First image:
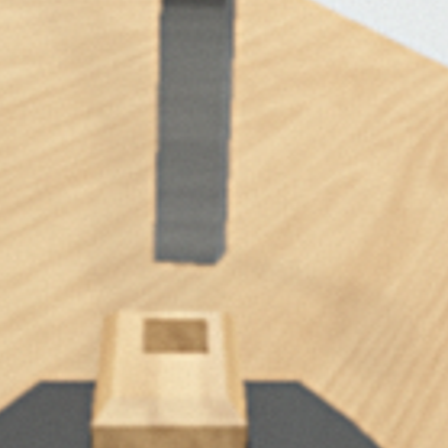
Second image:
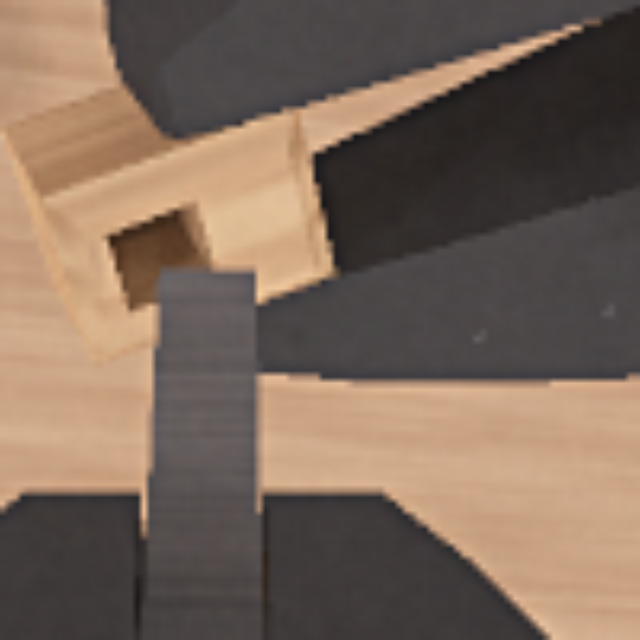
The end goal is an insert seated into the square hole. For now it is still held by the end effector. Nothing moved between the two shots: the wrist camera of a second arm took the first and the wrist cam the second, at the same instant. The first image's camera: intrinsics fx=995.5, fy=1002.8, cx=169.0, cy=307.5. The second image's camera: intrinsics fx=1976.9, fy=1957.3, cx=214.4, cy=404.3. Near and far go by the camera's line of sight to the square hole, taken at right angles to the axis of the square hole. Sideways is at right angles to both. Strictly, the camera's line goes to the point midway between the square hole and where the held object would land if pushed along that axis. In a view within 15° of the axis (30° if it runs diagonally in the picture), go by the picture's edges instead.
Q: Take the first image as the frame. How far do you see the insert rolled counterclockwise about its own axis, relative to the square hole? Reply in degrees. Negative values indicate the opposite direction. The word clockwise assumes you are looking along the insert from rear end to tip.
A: -12.6
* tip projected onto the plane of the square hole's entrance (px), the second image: (164, 238)
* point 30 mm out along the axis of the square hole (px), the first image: (176, 108)

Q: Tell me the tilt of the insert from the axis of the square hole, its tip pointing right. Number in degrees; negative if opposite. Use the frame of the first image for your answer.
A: -1.2

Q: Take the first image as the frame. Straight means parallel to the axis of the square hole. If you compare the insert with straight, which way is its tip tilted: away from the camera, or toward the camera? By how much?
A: Toward the camera, 18.8 degrees
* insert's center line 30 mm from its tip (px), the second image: (203, 557)
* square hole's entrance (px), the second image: (162, 257)
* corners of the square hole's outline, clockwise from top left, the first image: (144, 318), (206, 318), (208, 354), (142, 354)
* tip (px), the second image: (207, 305)
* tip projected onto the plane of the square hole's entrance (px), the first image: (189, 338)
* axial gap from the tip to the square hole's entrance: 11.4 mm
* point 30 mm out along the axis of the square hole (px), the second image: (285, 455)

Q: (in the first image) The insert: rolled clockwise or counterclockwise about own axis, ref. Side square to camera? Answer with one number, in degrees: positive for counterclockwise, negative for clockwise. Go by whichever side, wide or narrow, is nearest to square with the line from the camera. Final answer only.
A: -10.9

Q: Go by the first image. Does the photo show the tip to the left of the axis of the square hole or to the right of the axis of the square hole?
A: right

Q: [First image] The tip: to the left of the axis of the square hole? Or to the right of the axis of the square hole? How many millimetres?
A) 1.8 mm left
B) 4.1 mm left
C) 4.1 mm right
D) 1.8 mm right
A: D
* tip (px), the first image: (190, 259)
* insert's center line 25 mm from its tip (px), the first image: (197, 42)
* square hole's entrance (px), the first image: (175, 336)
